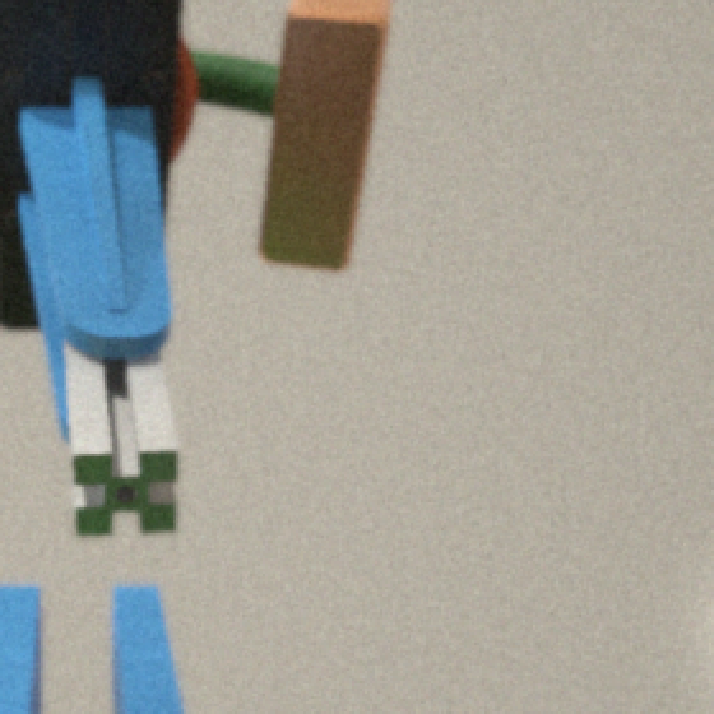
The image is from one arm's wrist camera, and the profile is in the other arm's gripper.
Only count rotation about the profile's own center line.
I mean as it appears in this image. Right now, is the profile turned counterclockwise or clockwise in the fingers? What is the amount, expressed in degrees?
Counterclockwise, 4 degrees
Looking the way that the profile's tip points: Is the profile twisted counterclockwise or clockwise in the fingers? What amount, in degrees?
Clockwise, 4 degrees
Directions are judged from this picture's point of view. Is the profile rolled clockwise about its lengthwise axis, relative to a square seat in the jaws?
No
